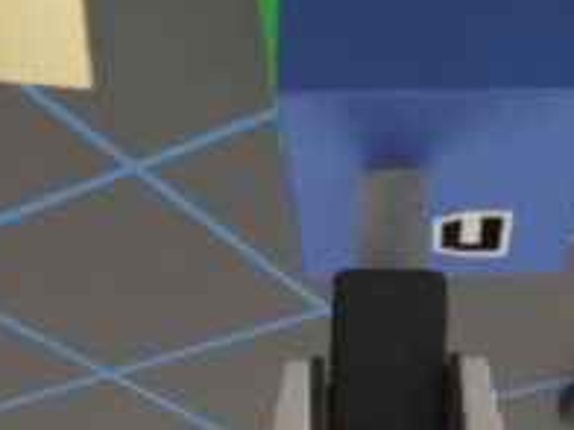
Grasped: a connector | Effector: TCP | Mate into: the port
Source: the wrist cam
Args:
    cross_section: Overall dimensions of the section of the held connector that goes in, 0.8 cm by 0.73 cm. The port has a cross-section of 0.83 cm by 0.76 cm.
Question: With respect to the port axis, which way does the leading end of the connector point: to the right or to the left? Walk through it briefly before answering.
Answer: Leading end at [392, 182]
20 mm back along its center line: [388, 356]
If it were straight, that would be at [396, 345]
The difference has a component of 9.0 px to the left
At about 9.56 px/mm, that's 9.0 / 9.56 = 0.9 mm
Its tail end leans asin(0.9 / 20) = 3° that way, so its leading end points to the right
Answer: right
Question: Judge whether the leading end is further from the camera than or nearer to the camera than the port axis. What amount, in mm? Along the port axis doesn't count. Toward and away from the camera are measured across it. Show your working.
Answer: Leading end at [392, 182], port at [471, 234]
Gap along the axis ≈ 2.8 mm
Pushed straight in, it lands at [392, 161]
Its miss has a component of 75.9 px nearer to the camera
Scale that way ≈ 4.72 px/mm
Offset = 75.9 / 4.72 = 16.1 mm
Answer: 16.1 mm nearer
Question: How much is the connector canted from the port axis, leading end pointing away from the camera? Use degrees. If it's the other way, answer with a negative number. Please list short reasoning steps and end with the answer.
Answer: Leading end at [392, 182]
20 mm back along its center line: [388, 356]
If it were straight, that would be at [396, 345]
The difference has a component of 14.2 px further from the camera
At about 4.22 px/mm, that's 14.2 / 4.22 = 3.4 mm
Its tail end leans asin(3.4 / 20) = 10° that way, so its leading end points nearer to the camera
Answer: -10
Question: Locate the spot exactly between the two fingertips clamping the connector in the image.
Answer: [386, 384]
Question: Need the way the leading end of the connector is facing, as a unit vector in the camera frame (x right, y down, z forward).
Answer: [0.02, -0.96, 0.27]
